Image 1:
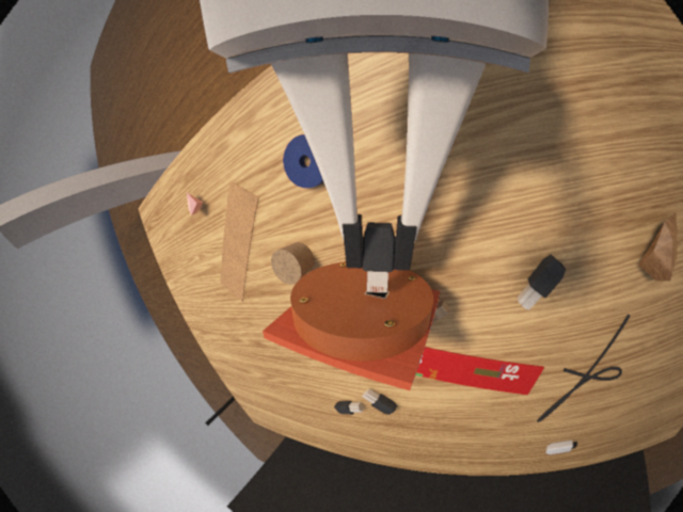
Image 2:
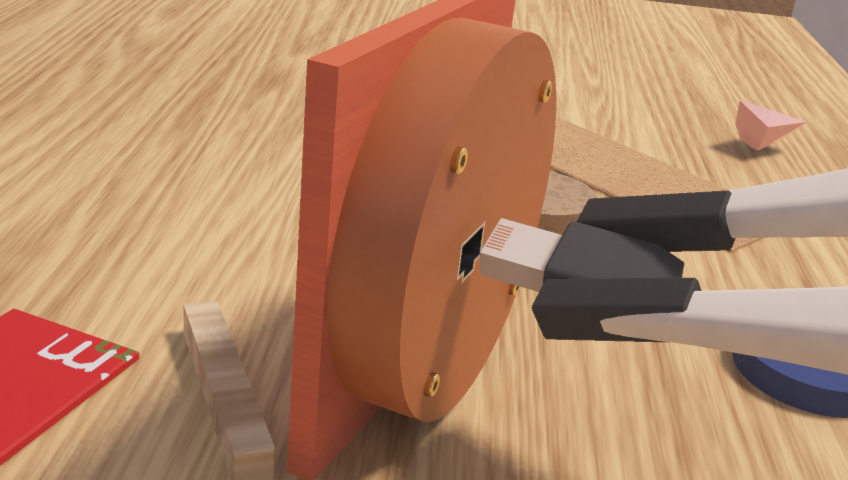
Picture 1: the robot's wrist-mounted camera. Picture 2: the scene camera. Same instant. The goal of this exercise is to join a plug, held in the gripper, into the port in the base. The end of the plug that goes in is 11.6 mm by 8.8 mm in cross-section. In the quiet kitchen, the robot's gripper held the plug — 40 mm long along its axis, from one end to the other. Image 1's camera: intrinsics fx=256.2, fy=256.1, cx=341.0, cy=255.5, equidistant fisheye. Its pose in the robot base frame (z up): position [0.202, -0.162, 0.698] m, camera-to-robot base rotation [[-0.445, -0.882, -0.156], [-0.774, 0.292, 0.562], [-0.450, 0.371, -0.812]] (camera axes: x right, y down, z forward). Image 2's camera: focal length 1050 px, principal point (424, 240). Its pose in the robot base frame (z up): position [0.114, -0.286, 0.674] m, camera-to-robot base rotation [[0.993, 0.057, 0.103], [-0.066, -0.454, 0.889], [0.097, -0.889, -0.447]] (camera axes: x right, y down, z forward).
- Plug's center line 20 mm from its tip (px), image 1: (378, 259)
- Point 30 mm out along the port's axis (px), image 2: (603, 289)

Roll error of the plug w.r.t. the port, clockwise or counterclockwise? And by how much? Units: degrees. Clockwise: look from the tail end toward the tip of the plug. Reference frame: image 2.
18 degrees counterclockwise

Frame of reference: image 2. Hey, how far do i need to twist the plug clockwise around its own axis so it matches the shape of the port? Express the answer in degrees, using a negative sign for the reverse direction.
18
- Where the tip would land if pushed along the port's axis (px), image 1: (376, 295)
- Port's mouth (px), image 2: (471, 250)
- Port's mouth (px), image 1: (377, 293)
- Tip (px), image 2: (489, 245)

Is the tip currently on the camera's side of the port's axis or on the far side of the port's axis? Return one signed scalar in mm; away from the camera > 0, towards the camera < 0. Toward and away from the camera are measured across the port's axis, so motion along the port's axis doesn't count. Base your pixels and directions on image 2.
-2
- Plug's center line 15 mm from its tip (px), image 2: (555, 265)
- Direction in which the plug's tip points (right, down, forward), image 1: [0.02, 0.91, 0.40]
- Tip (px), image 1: (377, 289)
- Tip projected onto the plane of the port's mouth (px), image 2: (471, 240)
